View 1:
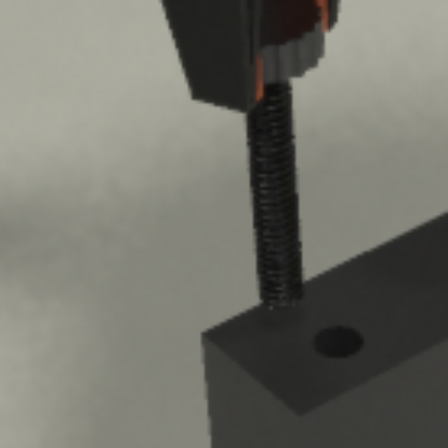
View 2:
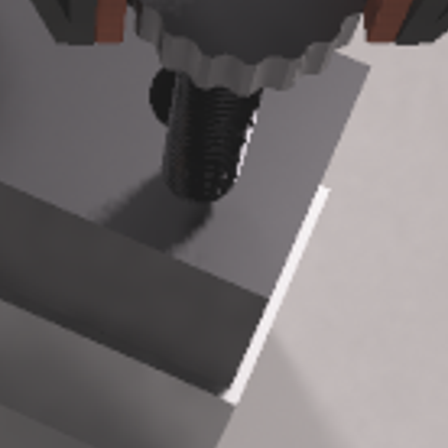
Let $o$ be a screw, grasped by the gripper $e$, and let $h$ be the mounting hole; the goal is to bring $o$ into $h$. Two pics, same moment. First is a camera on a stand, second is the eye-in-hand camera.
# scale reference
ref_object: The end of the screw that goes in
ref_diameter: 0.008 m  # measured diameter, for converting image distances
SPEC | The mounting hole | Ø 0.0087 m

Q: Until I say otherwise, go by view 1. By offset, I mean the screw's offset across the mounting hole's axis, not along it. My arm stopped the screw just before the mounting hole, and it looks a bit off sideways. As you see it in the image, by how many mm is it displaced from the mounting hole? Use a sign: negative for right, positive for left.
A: +9 mm
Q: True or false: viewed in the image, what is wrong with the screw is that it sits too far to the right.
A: False
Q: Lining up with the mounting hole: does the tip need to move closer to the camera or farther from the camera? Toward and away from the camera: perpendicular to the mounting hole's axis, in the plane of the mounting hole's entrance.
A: Closer
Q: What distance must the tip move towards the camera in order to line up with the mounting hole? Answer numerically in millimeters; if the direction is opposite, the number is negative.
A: 5
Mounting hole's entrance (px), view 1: (338, 342)
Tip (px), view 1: (281, 295)
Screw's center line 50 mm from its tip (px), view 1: (264, 49)
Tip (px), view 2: (199, 169)
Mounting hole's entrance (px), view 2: (189, 96)
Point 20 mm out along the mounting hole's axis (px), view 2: (203, 27)
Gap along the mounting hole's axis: 7 mm
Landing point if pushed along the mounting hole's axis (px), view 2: (194, 188)
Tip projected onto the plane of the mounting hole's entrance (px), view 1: (283, 326)
